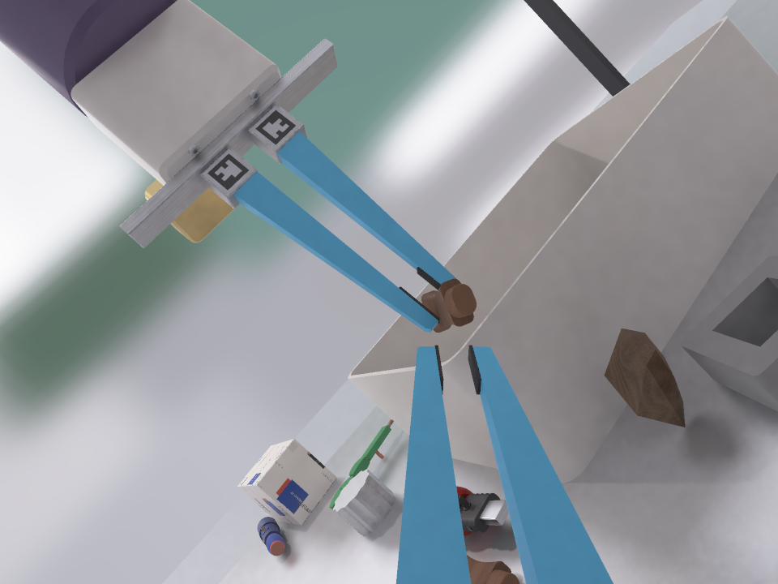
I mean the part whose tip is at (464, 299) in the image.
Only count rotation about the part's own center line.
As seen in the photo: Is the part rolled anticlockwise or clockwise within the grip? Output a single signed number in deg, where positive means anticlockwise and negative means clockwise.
-25.7

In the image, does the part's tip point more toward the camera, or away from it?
toward

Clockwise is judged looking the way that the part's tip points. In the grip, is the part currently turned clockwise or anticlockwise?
anticlockwise
